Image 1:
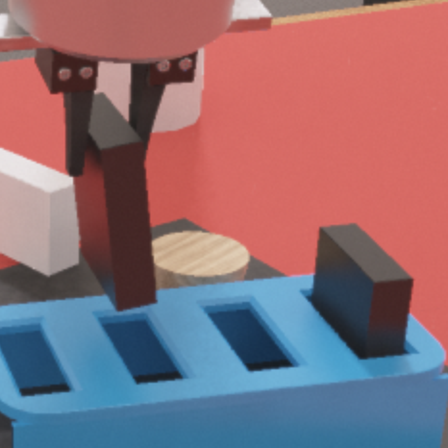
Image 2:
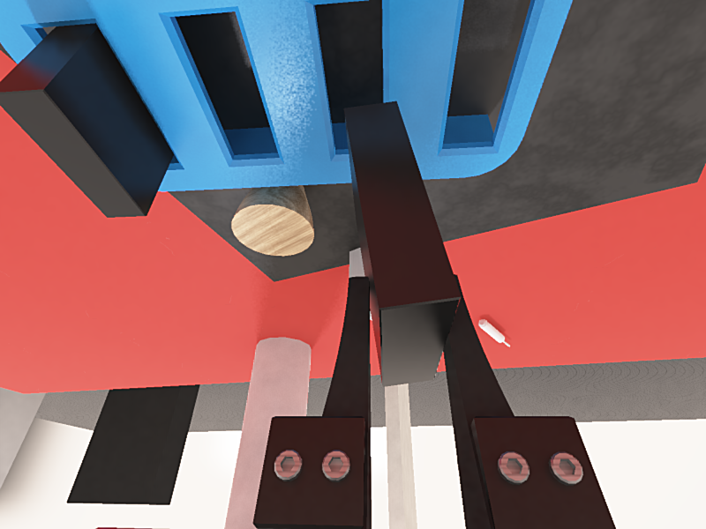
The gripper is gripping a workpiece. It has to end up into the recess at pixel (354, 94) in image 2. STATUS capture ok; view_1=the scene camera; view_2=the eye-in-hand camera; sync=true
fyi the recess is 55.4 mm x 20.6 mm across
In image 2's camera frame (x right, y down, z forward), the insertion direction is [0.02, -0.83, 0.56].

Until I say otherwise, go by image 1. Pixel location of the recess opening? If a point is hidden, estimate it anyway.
x=142, y=343
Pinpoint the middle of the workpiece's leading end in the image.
x=118, y=278
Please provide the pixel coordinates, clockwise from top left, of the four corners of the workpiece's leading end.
x=81, y=254, x=119, y=245, x=157, y=303, x=117, y=312
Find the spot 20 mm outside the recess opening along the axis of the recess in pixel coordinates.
x=144, y=298
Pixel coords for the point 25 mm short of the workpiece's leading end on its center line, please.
x=112, y=222
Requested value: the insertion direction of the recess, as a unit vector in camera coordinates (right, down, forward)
[0.03, 0.89, 0.45]
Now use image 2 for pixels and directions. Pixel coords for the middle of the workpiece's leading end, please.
x=372, y=169
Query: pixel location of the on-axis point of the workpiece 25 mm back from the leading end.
x=384, y=221
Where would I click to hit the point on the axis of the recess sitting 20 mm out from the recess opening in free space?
x=353, y=129
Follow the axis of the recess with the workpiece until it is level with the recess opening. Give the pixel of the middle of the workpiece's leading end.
x=372, y=132
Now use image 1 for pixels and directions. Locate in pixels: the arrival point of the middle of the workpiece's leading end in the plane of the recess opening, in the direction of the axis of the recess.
x=116, y=325
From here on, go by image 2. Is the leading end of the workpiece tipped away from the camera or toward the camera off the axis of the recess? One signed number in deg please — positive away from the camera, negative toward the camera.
1
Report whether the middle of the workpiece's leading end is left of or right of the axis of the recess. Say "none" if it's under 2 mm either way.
Right
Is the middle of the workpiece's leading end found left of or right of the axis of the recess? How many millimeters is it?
Right, 6.6 mm
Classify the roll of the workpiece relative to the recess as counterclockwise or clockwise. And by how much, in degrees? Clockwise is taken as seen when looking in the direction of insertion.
0 degrees
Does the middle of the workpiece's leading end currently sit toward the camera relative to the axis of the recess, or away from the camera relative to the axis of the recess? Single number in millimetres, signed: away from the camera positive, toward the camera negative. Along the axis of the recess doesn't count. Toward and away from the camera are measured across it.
15.9
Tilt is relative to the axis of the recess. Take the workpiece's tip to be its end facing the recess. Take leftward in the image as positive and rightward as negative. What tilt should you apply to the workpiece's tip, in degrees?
-8°
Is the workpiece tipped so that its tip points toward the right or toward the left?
Its tip points toward the left.
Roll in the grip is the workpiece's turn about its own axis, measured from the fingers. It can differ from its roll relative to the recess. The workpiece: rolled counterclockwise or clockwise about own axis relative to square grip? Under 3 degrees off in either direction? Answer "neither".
neither
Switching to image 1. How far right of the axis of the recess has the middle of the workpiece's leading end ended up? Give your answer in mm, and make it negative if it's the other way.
-10.5
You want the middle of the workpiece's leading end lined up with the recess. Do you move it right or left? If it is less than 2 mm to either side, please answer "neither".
Right
